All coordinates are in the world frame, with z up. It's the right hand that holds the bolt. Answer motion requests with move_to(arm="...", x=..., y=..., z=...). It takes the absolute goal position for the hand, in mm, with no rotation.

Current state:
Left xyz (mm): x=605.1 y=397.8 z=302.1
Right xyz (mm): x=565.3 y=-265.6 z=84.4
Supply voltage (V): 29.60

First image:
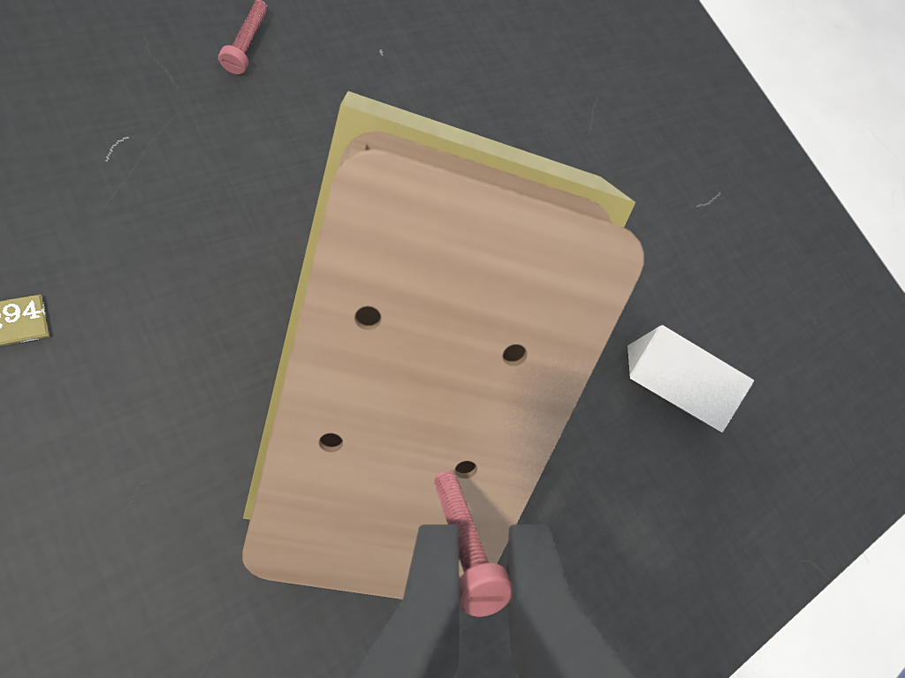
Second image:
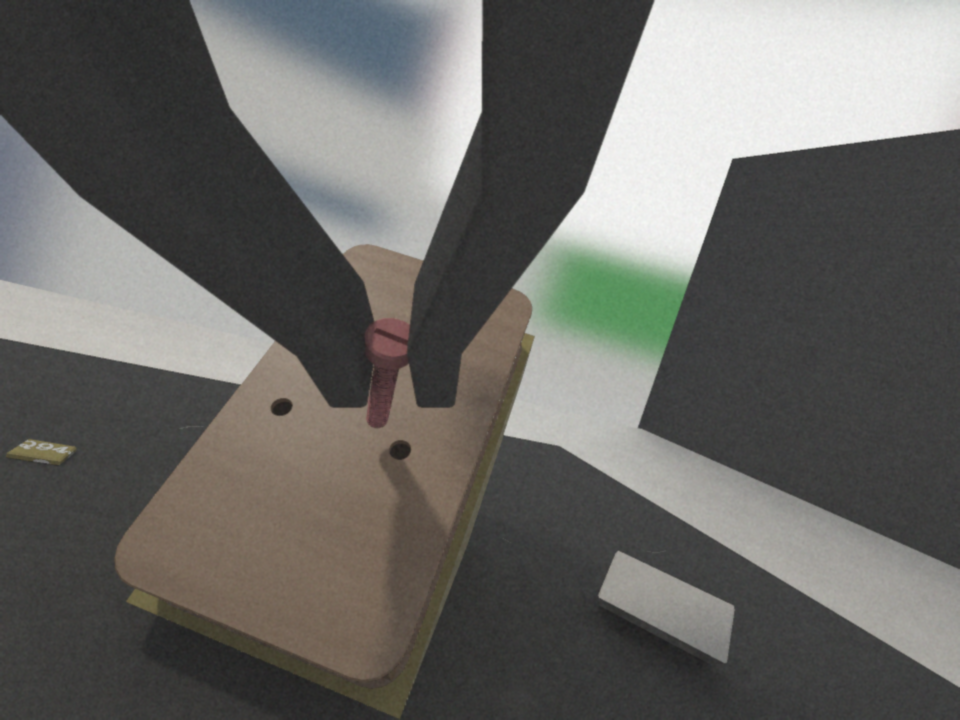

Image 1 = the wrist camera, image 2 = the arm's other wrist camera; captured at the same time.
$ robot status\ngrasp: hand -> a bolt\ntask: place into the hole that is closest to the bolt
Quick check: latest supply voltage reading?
29.60 V
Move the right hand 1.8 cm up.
move_to(arm="right", x=565.3, y=-265.6, z=102.4)
